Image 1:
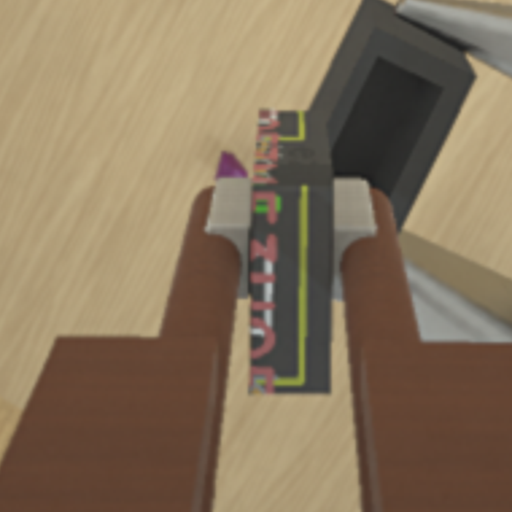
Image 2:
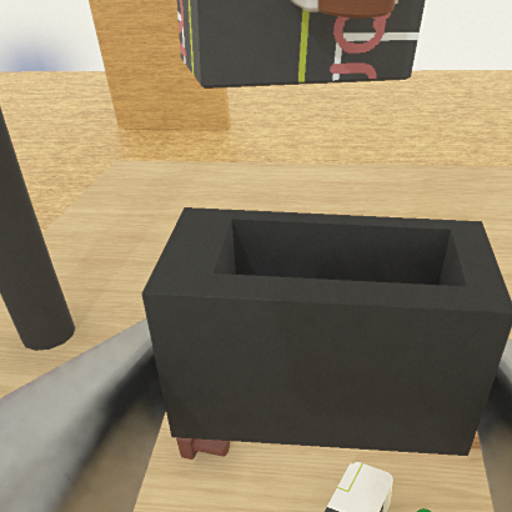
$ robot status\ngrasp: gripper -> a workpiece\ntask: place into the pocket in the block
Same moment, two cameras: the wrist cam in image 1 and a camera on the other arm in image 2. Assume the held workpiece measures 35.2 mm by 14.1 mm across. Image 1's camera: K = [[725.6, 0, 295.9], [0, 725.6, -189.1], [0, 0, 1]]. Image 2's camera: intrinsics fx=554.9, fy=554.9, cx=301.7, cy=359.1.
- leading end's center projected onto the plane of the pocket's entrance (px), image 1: (294, 141)
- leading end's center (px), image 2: (296, 71)
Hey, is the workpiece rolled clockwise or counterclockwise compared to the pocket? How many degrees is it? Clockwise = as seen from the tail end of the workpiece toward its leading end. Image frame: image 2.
counterclockwise, 25 degrees
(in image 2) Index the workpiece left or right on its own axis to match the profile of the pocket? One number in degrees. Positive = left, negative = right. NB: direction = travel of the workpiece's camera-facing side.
+25
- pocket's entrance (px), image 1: (376, 142)
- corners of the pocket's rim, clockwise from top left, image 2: (231, 219), (450, 229), (466, 286), (213, 273)
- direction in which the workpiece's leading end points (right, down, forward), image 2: [-0.07, 0.73, 0.68]
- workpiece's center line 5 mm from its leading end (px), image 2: (298, 37)
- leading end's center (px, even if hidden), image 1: (290, 190)
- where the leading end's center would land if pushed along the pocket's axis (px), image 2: (295, 199)
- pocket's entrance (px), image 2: (339, 250)
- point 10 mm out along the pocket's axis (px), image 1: (379, 162)
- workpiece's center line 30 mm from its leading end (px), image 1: (291, 277)
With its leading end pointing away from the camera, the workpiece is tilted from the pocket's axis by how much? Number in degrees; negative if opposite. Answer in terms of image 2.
+1
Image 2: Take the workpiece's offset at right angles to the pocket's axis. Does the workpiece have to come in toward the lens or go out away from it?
in
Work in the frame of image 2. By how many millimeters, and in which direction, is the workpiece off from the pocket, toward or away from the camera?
18.4 mm away from the camera
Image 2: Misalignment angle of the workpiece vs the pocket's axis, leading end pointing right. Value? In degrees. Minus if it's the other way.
-3
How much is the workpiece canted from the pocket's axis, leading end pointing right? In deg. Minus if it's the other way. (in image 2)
-3
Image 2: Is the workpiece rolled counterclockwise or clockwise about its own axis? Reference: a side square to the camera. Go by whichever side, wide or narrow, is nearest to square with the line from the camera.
counterclockwise
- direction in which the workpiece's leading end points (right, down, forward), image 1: [-0.01, 0.02, 1.00]
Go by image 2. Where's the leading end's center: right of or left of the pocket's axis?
left
